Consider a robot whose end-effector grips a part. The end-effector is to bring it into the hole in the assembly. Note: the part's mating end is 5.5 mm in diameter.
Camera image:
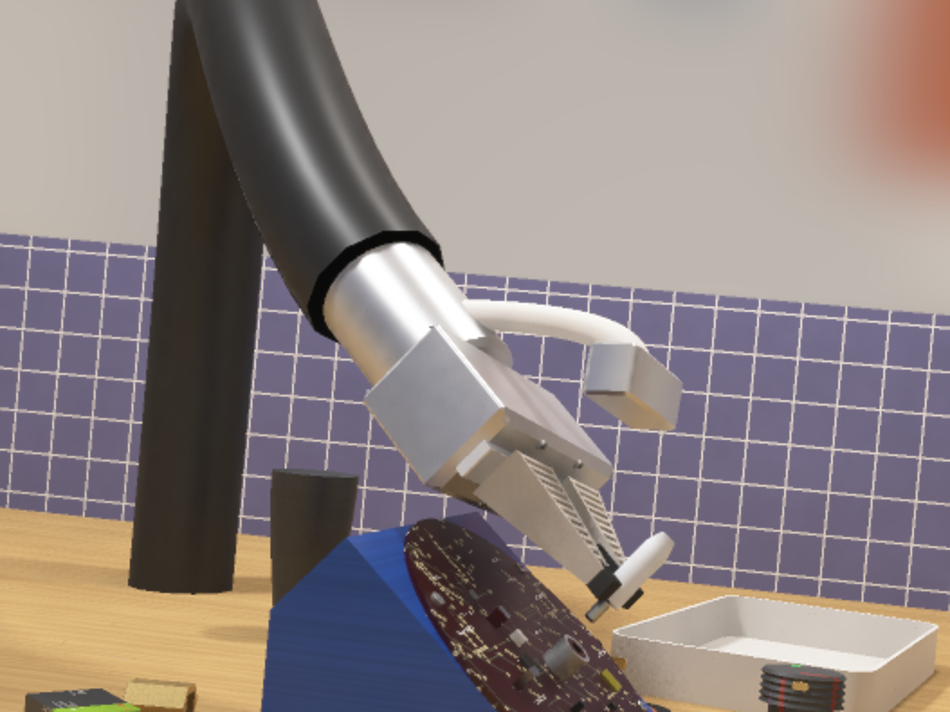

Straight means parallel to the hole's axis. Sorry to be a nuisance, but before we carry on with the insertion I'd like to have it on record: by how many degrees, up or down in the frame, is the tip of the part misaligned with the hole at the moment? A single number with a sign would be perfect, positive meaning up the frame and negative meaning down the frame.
-3°
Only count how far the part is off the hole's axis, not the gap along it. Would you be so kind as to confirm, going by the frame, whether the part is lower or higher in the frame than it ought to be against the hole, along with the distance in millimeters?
Higher, 5.4 mm
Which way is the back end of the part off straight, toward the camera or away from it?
Away from the camera, by 20°.
